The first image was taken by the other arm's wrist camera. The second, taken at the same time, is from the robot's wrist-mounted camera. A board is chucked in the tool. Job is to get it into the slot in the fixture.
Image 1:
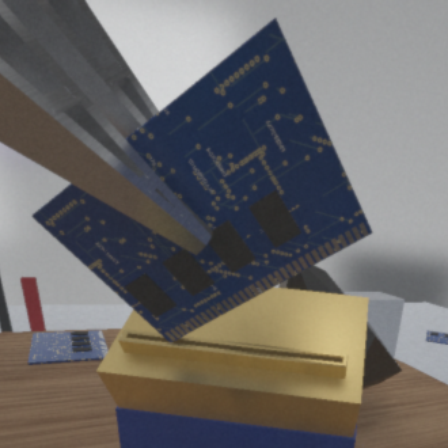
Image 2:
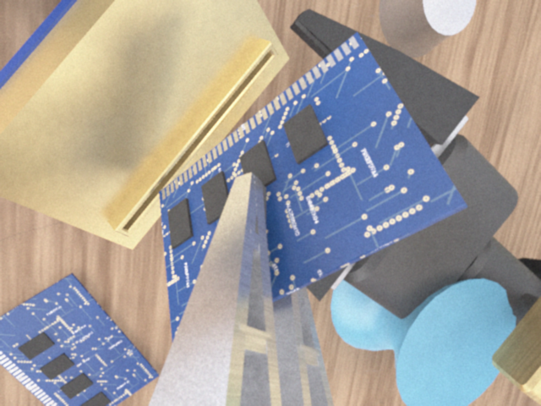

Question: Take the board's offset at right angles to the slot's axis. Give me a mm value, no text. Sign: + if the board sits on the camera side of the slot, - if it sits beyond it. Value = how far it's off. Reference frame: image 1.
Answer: -3
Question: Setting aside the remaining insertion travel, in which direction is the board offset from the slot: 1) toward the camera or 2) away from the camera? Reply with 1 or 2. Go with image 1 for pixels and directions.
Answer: 2
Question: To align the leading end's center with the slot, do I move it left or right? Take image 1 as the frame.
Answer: Left
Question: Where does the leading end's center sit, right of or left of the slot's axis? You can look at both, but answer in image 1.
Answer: Right
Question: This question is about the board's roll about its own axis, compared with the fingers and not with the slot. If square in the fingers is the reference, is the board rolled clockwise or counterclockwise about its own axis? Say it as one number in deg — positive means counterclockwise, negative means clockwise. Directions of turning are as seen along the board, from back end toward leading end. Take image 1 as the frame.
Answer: 10
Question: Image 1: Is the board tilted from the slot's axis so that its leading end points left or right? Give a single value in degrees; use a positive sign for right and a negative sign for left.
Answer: 30
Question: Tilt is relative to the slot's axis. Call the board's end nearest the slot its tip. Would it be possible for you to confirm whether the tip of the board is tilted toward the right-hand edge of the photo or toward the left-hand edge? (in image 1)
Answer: It is tilted toward the right-hand edge.
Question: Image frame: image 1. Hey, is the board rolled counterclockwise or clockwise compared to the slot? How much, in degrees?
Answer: Counterclockwise, 12°
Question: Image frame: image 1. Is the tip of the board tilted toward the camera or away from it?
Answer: toward
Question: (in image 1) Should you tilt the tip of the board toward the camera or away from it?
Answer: away
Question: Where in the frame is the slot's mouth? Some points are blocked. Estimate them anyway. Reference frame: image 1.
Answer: x=232, y=346
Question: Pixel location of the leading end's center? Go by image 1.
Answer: x=261, y=292
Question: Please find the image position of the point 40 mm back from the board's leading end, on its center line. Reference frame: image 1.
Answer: x=159, y=158
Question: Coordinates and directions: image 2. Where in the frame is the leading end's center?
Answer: x=244, y=125
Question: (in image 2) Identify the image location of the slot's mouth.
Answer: x=199, y=140
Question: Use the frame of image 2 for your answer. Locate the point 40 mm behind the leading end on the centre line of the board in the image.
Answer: x=282, y=263
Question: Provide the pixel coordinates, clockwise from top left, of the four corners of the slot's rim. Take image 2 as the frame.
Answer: x=268, y=53, x=271, y=57, x=130, y=228, x=125, y=226
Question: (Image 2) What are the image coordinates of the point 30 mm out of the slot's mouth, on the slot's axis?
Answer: x=261, y=184
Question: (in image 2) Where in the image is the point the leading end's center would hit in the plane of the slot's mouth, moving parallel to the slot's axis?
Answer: x=208, y=104
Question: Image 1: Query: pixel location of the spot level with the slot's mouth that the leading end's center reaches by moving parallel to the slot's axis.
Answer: x=265, y=337
